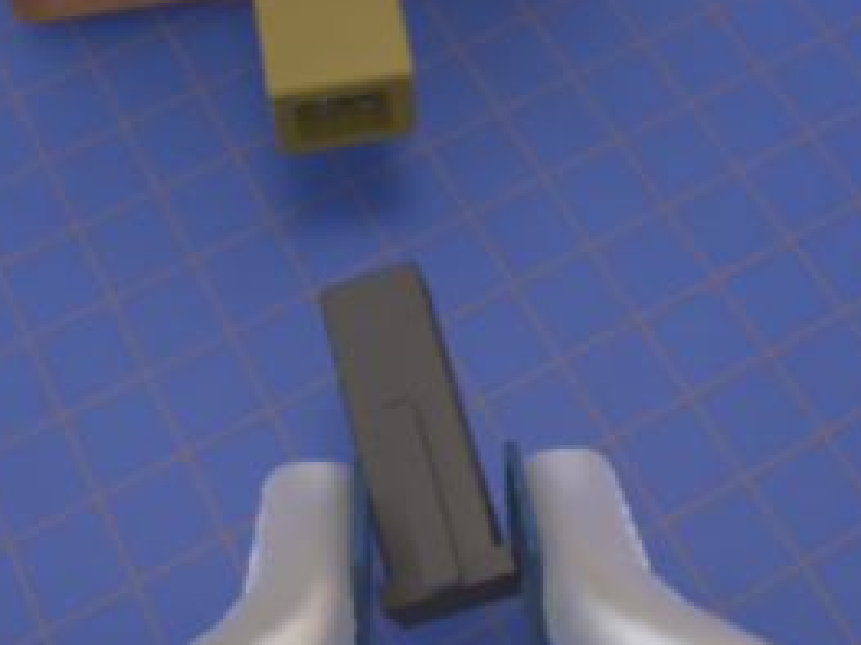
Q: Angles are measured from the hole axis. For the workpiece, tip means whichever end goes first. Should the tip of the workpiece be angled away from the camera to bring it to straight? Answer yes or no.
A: no
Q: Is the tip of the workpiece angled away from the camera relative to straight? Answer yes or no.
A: yes
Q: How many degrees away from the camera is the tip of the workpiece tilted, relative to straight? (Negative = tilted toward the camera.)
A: 6°
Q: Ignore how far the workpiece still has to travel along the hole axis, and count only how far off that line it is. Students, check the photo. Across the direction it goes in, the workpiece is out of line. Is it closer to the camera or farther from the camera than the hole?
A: Closer
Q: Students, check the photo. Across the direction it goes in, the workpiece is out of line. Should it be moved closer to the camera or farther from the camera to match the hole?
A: Farther
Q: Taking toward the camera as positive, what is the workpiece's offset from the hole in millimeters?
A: 4 mm
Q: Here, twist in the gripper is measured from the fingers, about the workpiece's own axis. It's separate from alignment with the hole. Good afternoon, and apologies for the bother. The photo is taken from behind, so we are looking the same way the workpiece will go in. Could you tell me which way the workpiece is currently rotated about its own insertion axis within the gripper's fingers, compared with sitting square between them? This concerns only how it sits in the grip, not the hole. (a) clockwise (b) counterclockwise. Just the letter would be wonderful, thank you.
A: b
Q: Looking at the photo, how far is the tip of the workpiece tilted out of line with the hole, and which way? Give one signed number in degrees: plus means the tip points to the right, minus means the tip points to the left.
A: -5°
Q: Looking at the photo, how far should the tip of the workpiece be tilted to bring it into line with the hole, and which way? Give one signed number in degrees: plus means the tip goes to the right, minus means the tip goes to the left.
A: 5°
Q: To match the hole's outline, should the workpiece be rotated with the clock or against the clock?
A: with
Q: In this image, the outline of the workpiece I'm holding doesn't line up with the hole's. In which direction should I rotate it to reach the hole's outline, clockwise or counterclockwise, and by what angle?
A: Clockwise, 12°.
